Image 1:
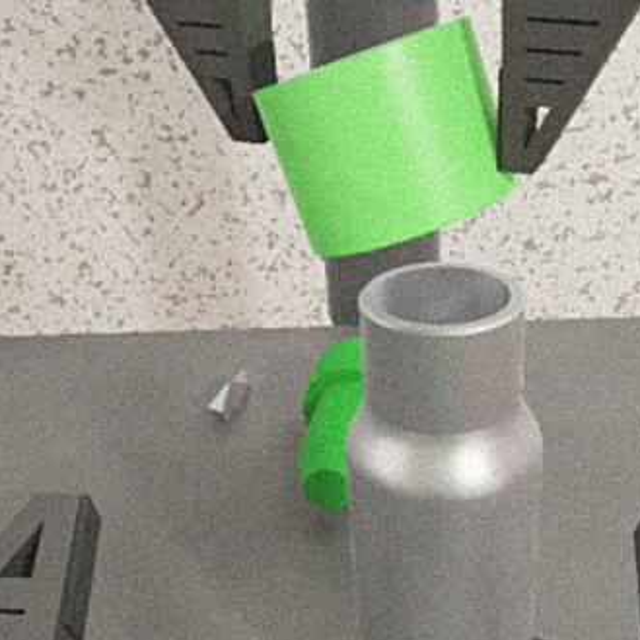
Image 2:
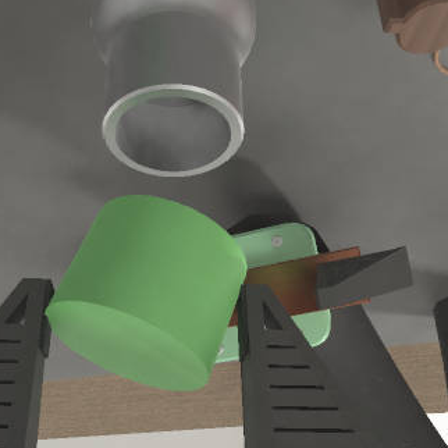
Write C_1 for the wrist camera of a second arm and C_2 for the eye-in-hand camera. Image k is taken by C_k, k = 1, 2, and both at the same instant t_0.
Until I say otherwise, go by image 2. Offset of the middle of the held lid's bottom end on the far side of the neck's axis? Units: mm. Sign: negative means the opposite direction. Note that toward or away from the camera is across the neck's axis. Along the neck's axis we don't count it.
13
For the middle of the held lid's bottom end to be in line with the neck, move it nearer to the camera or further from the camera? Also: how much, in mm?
13 mm nearer
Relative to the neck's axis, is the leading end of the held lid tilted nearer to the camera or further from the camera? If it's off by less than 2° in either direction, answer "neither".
further
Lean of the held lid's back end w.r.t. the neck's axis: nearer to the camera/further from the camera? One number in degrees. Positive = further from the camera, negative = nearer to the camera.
-5
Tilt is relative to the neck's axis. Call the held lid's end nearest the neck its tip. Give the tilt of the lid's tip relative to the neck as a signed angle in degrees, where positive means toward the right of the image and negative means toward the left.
+20°
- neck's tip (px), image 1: (442, 294)
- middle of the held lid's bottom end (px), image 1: (414, 216)
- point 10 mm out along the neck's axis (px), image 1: (442, 240)
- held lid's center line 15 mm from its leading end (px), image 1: (382, 121)
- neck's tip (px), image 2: (173, 137)
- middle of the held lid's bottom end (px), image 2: (171, 247)
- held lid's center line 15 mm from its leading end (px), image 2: (144, 306)
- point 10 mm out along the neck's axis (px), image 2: (172, 177)
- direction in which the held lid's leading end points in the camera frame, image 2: [0.34, -0.80, 0.49]
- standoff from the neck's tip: 19 mm
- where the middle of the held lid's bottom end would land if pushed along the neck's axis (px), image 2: (171, 174)
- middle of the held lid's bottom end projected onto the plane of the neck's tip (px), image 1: (417, 326)
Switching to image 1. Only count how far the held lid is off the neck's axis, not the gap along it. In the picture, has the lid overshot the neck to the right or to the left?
It has overshot to the left.
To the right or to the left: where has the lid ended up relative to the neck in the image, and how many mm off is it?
To the left, 4 mm
